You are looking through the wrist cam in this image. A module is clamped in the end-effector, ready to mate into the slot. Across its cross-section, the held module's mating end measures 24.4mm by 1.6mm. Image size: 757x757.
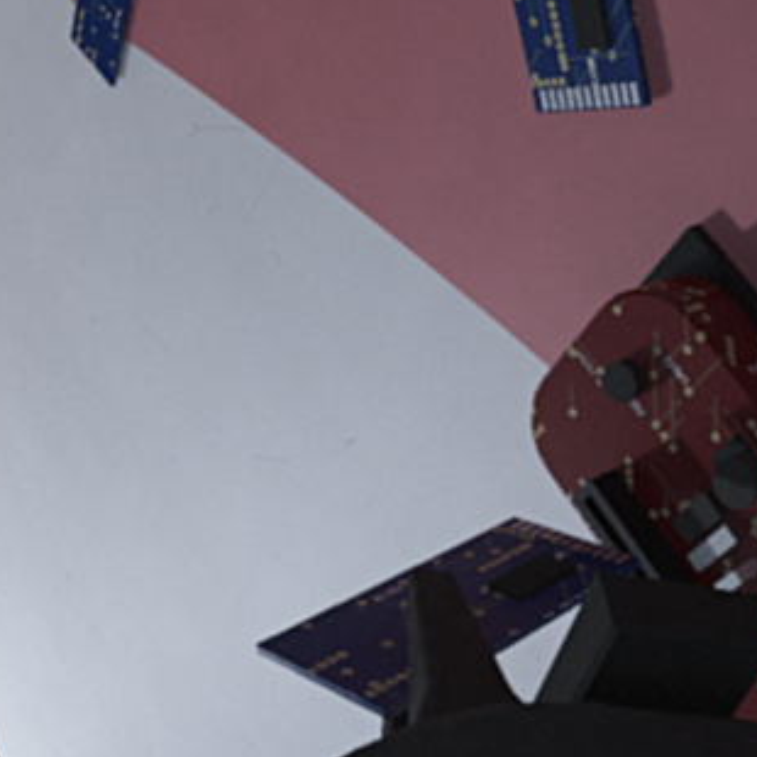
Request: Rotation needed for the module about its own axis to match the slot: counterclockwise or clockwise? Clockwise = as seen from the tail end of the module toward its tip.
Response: clockwise

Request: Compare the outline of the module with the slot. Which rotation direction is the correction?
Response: Clockwise

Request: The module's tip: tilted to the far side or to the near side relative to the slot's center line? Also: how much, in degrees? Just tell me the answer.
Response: 2° to the far side

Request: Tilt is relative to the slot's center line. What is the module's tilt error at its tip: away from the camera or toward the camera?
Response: The tip is off by 2° away from the camera.

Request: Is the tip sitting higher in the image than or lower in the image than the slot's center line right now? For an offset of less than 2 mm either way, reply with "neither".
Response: higher

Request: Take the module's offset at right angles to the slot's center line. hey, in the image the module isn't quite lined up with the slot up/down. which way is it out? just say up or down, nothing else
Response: up

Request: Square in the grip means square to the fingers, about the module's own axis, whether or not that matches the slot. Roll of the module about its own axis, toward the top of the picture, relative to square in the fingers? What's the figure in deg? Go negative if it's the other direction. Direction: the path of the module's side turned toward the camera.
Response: +23

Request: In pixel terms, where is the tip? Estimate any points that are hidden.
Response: x=575, y=540

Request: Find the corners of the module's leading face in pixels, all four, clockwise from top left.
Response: x=515, y=516, x=640, y=557, x=640, y=567, x=515, y=525

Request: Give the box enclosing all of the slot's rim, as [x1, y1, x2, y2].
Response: [583, 495, 679, 629]

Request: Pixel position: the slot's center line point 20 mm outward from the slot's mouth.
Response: x=554, y=607

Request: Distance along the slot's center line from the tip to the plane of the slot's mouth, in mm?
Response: 8.2 mm

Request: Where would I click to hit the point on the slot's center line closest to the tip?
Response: x=601, y=579

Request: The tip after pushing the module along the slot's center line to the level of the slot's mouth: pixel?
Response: x=606, y=523

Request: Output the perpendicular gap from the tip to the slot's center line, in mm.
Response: 7.3
